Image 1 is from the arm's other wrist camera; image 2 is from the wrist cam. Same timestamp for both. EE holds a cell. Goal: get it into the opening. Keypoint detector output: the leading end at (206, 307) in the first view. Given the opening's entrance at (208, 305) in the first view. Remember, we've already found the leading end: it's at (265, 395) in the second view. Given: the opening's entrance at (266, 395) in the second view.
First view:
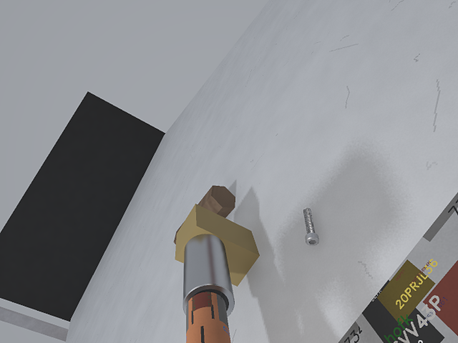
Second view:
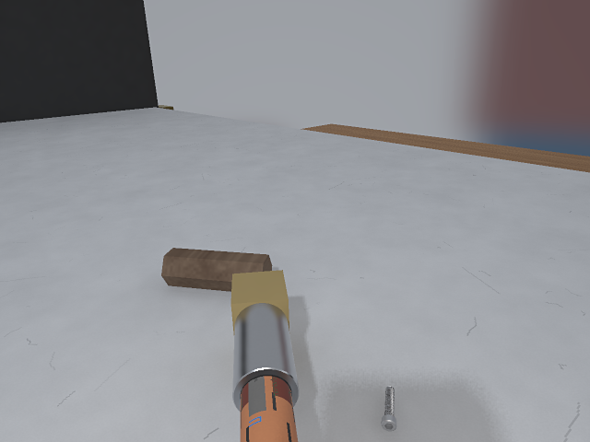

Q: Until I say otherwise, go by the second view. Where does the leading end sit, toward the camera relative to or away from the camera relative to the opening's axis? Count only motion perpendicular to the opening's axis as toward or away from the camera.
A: Toward

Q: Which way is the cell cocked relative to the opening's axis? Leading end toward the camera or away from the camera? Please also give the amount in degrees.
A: 0°
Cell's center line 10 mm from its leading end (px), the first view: (207, 324)
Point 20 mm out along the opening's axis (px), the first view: (211, 340)
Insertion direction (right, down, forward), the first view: [-0.10, -0.36, 0.93]
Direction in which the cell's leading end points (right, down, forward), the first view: [-0.10, -0.36, 0.93]
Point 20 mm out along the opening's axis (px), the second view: (269, 441)
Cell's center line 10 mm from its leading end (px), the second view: (267, 417)
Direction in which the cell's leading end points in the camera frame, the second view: [-0.10, -0.36, 0.93]
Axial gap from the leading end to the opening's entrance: 2 mm
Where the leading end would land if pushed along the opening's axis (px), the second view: (265, 392)
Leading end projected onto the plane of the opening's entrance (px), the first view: (205, 304)

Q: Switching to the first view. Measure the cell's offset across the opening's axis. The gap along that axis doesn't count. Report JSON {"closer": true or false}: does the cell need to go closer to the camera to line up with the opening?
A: {"closer": false}
